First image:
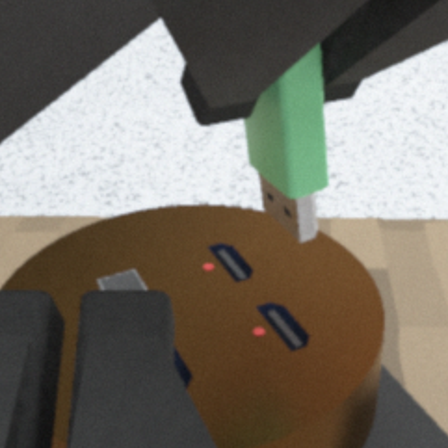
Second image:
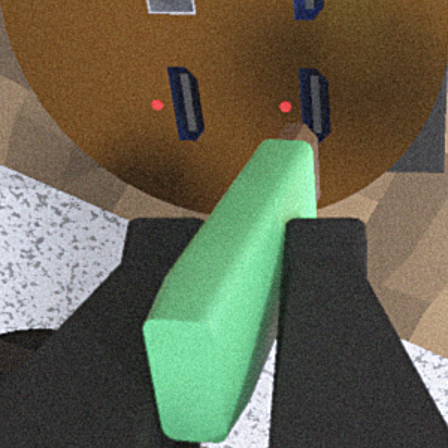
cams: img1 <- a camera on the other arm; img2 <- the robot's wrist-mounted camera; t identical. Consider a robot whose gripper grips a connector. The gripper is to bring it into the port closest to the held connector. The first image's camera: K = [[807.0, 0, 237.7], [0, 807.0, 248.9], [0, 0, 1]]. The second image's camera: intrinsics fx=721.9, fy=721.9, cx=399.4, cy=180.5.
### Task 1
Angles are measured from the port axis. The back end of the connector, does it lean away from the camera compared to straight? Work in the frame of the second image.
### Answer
No
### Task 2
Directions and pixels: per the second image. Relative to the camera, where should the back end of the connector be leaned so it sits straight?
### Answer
Away from the camera
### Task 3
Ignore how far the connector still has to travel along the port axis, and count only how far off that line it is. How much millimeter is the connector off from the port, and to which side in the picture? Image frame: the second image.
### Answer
1 mm to the right
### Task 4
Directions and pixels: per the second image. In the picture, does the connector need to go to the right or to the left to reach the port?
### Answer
It needs to go to the left.
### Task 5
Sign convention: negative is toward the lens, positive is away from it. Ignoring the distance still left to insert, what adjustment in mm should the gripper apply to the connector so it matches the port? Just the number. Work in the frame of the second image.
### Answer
1
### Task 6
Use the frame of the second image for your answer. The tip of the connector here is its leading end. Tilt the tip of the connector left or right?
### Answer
Left
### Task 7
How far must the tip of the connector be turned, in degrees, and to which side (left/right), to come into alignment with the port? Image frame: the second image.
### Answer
5.3 degrees, left
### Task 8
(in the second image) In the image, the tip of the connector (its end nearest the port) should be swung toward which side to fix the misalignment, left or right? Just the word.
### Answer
left
